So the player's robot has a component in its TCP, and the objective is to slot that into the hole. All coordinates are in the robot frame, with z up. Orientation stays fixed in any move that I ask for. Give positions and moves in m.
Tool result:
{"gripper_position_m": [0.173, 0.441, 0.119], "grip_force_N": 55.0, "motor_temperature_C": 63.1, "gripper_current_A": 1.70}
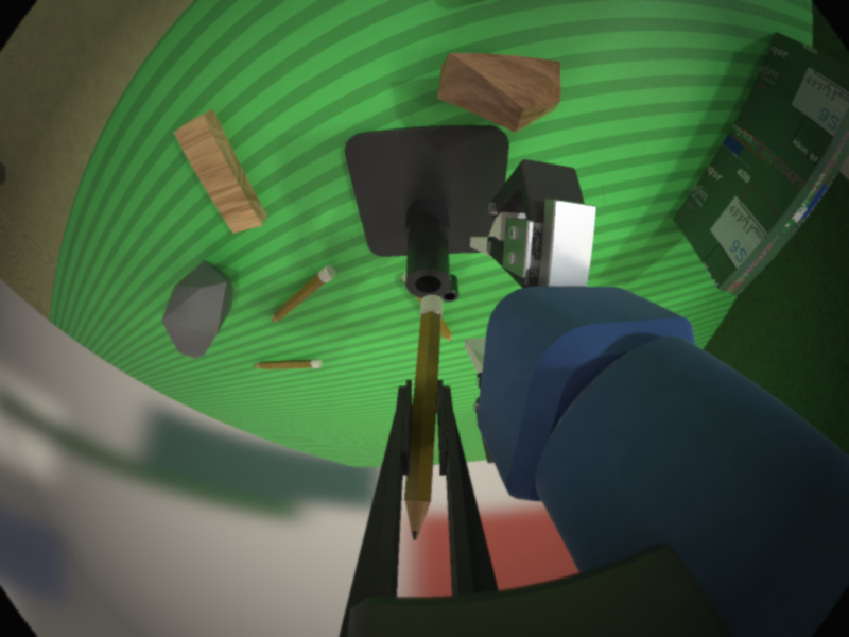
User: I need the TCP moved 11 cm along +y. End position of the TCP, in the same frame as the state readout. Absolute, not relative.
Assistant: [0.173, 0.551, 0.119]
